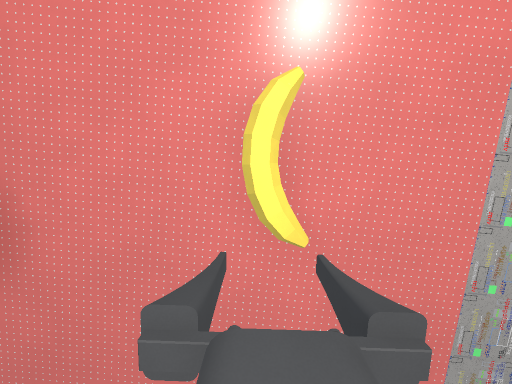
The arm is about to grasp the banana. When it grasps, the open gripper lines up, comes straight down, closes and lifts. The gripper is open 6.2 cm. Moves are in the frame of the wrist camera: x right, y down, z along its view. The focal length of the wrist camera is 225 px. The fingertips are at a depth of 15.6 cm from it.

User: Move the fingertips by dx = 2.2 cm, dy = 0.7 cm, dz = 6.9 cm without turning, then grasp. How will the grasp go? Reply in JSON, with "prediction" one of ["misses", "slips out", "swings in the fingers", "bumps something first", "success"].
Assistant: {"prediction": "slips out"}

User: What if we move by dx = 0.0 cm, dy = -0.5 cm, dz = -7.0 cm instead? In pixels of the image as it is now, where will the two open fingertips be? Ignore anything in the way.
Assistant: (202, 304) and (366, 310)

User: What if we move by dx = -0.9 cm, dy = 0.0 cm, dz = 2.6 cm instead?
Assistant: (219, 251) and (296, 253)
